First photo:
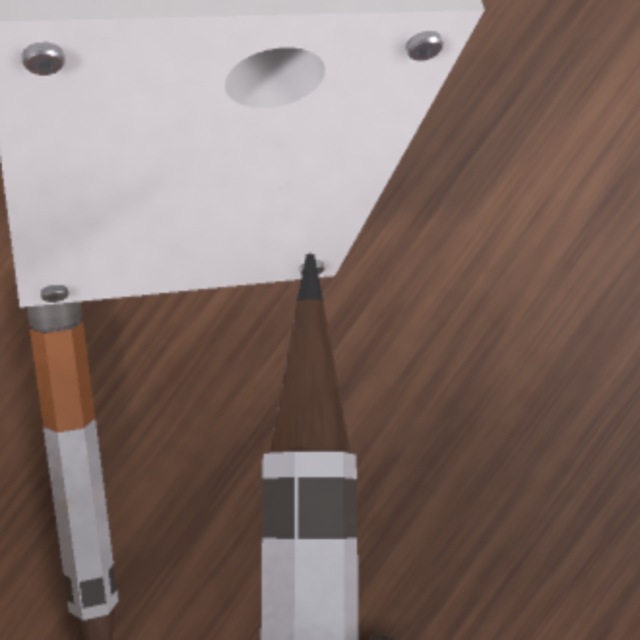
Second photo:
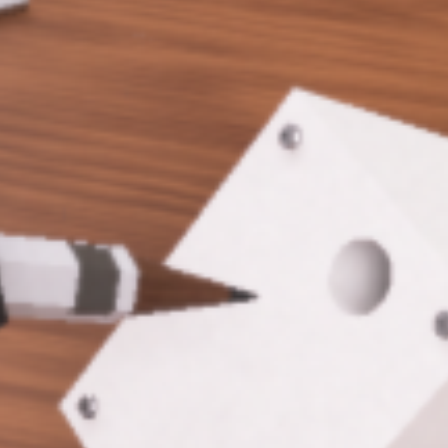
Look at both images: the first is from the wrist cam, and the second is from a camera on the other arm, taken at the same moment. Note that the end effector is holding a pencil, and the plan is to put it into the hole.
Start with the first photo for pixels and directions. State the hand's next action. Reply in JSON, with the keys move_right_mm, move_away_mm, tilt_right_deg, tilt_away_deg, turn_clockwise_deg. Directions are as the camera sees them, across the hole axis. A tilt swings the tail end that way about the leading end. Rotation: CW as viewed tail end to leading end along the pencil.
{"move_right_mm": 0.4, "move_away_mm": -5.8, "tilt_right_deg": 12, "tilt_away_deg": -8, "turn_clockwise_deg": 0}
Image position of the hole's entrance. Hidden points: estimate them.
(275, 79)
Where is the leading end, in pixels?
(310, 254)
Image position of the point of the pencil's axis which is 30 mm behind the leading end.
(310, 526)
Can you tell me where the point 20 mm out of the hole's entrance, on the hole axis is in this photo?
(309, 231)
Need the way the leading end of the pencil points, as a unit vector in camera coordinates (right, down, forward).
[0.00, -0.97, 0.24]
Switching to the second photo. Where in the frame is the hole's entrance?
(359, 277)
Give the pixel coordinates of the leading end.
(256, 297)
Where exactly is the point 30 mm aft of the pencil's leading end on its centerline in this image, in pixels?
(68, 281)
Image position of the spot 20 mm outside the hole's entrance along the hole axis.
(275, 261)
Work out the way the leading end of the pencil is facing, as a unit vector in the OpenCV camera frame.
[0.83, 0.04, 0.55]
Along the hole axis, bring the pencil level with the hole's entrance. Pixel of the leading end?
(342, 310)
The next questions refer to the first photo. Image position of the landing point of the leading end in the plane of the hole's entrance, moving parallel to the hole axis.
(277, 106)
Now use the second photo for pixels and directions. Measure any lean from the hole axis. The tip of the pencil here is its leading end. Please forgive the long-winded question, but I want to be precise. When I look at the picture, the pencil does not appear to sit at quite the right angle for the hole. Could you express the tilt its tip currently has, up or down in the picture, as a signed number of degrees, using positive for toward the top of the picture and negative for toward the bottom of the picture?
+4°
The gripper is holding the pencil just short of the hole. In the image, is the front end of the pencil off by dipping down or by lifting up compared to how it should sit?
up
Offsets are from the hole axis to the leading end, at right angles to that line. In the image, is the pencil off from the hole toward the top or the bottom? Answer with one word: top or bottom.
bottom
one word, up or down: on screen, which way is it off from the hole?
down
